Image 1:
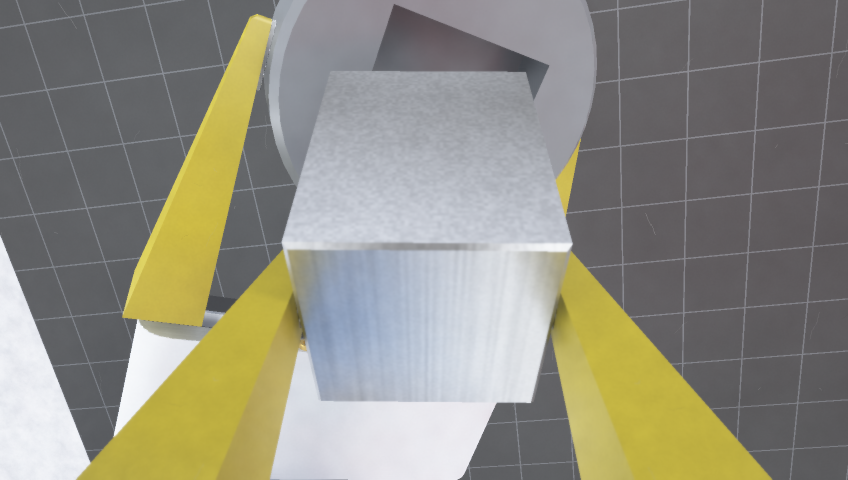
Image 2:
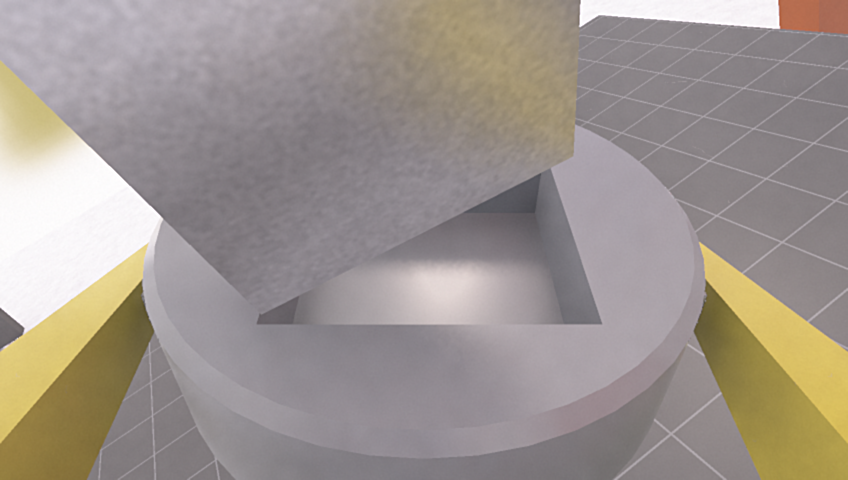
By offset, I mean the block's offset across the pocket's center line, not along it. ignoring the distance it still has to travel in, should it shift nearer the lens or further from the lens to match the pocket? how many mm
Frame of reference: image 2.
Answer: further from the lens, 3.9 mm
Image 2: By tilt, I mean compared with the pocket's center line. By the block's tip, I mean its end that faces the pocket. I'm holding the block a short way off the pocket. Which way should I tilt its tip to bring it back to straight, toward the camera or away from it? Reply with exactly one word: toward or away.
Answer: toward
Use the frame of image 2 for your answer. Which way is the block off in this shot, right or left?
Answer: It's off to the left.
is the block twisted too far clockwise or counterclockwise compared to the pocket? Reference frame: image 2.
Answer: counterclockwise
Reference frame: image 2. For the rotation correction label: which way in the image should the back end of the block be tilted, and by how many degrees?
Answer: Right, 12°
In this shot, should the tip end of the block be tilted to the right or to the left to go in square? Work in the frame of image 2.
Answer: It should be tilted to the left.
